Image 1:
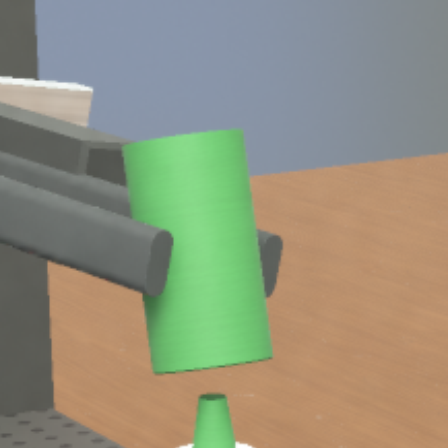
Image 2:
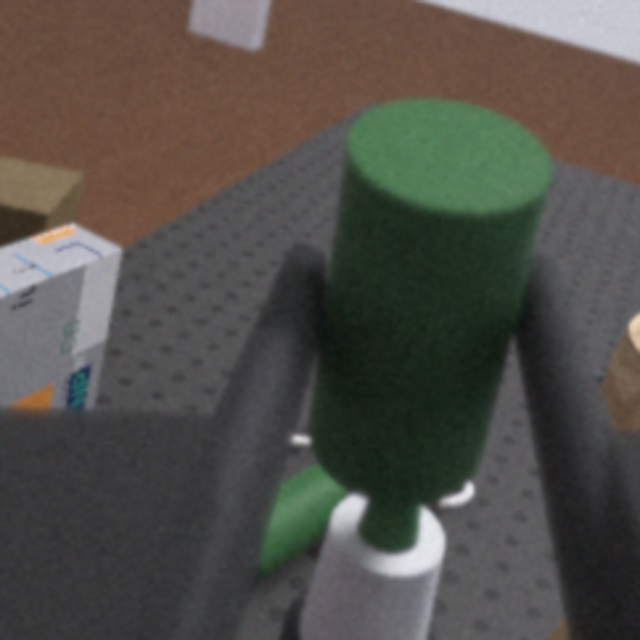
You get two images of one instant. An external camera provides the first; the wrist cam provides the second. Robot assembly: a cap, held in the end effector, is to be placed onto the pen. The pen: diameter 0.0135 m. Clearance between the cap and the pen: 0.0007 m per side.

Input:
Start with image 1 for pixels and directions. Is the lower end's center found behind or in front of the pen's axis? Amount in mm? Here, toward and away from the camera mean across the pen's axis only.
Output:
2 mm behind
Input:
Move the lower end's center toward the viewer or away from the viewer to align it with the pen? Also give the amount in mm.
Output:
2 mm toward
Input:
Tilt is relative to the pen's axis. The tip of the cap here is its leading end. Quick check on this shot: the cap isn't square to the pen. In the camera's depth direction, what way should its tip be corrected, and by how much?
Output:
Away from the camera, 11.8°
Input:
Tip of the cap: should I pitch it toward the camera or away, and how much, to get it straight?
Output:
Away, 11.8°
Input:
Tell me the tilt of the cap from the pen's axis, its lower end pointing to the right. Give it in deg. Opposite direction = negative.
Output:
5.9
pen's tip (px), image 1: (212, 396)
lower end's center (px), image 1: (213, 366)
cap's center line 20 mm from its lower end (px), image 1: (194, 230)
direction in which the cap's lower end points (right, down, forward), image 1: [0.13, 0.99, 0.05]
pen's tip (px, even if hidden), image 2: (406, 460)
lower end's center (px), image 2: (396, 433)
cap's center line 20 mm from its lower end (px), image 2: (426, 274)
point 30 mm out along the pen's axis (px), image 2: (474, 192)
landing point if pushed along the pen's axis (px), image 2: (388, 466)
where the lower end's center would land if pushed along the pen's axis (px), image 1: (214, 392)
